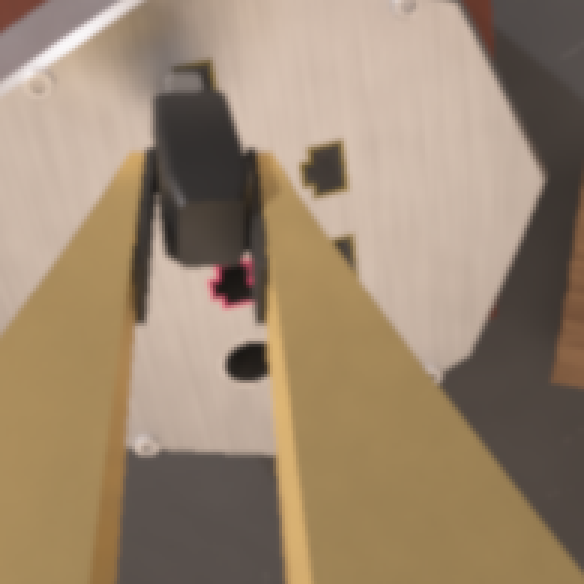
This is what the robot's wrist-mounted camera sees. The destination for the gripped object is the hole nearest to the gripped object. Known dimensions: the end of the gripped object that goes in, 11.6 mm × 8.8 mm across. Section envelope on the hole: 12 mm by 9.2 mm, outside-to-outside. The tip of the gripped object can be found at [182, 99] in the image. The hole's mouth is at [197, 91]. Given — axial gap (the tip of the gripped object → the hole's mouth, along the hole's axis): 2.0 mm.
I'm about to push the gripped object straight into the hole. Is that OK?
Not yet. Roll the gripped object 10° anticlockwise, as seen from its tail end. Move the gripped object 3.4 mm to the right. Then slide it straight in.
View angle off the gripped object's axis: 24°
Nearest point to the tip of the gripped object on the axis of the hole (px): [198, 95]
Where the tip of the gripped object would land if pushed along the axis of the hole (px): [181, 95]
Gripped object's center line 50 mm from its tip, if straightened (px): [219, 226]
